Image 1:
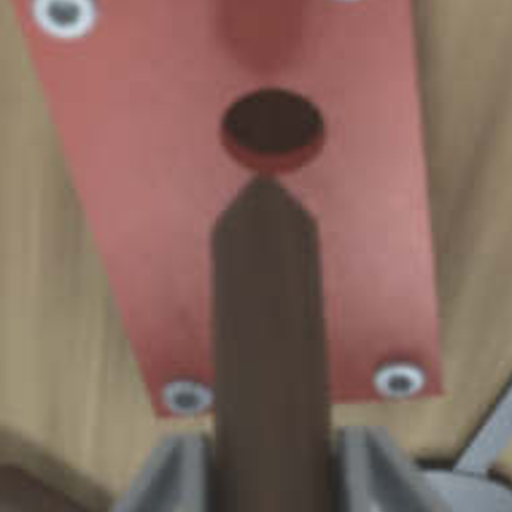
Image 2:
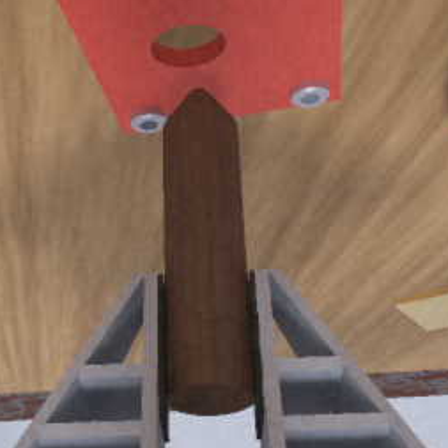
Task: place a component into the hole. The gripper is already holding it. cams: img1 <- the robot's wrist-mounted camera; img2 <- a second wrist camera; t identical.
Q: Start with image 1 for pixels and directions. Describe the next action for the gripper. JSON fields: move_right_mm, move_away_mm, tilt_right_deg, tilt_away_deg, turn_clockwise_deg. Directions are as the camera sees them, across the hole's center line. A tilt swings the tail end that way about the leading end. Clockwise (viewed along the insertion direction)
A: {"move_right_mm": 0.8, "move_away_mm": 0.0, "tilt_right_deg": -4, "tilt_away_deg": -10, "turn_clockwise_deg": 0}
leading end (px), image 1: (262,183)
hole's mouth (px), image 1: (272,132)
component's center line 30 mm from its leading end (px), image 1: (273,437)
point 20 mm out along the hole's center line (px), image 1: (267,259)
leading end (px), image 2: (198,95)
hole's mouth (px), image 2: (188,46)
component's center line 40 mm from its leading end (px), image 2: (208,337)
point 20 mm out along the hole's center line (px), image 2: (200,164)
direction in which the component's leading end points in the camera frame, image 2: [-0.01, -0.86, 0.50]
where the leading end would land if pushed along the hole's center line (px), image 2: (193,46)
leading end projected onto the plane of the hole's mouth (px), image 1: (265,132)

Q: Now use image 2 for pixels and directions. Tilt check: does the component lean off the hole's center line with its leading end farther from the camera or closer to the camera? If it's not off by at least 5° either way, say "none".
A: farther

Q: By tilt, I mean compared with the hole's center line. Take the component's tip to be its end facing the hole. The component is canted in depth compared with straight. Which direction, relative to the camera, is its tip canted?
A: Away from the camera
